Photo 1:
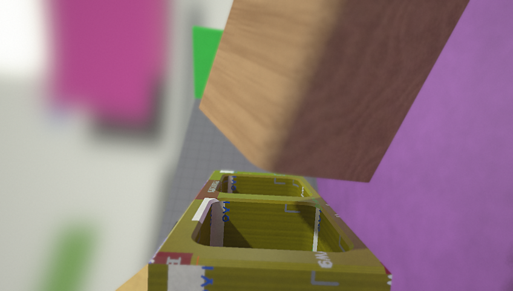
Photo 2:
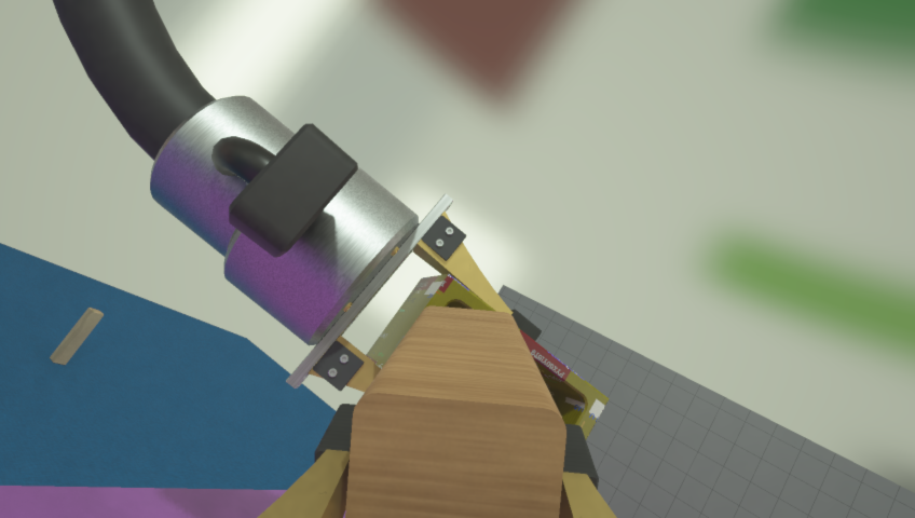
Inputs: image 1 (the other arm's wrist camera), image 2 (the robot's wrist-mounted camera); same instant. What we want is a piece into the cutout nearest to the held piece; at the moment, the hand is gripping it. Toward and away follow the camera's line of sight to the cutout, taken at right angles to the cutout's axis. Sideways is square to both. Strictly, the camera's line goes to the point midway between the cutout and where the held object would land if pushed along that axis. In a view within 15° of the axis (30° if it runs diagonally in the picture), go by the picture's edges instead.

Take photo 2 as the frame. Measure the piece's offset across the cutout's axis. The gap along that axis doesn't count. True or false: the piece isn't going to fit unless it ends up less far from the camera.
False
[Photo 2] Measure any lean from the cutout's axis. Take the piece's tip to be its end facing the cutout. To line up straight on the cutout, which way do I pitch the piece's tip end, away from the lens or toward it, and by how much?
Toward the lens, 17.3°
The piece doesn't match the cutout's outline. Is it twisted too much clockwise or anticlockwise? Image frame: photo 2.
anticlockwise
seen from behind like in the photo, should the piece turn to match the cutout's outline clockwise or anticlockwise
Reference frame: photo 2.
clockwise
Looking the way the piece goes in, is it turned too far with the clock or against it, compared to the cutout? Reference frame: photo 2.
Against it
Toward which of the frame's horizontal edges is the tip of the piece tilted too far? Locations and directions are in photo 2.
Toward the top edge
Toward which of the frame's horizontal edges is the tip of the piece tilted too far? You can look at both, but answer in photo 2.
Toward the top edge
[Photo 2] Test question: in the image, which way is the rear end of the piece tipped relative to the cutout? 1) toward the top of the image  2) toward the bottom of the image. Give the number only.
2
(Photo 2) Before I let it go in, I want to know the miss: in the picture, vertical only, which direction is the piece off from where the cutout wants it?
Up
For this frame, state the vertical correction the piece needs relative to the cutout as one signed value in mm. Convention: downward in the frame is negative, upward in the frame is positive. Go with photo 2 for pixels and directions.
-1.1 mm
